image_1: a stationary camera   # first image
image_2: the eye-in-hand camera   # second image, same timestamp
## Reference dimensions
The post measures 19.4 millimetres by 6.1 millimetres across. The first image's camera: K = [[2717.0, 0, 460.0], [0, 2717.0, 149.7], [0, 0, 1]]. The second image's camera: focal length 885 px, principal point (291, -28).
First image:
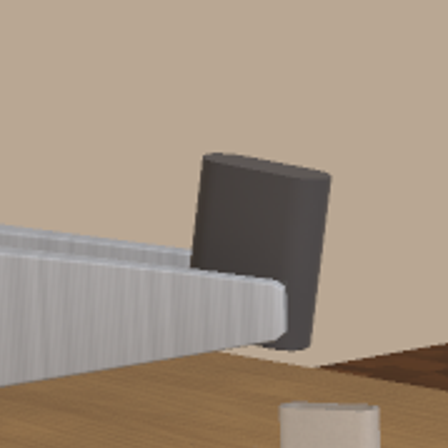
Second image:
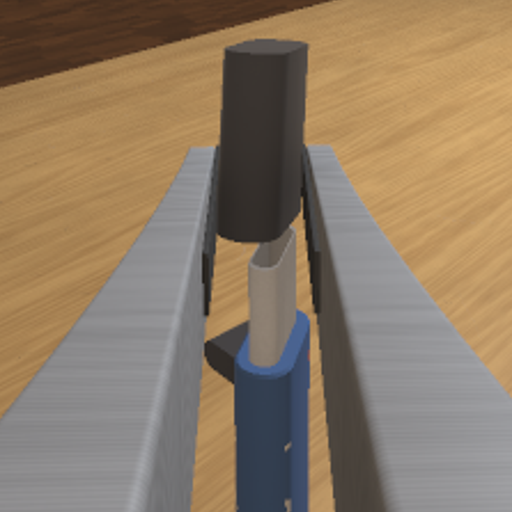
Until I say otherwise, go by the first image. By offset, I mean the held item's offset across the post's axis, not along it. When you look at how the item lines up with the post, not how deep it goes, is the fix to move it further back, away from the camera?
No
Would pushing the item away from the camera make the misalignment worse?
Yes
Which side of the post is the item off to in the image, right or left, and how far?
Left, 14.8 mm
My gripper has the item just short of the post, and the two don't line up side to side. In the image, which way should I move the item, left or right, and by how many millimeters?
Right, 14.8 mm
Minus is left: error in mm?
-14.8 mm
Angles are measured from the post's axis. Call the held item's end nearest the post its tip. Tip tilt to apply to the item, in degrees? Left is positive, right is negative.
-8.8°
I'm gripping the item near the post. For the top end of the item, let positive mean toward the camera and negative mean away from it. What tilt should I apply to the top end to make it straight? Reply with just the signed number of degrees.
-4.3
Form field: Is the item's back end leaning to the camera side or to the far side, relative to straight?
The back end leans 4.3° to the camera side.
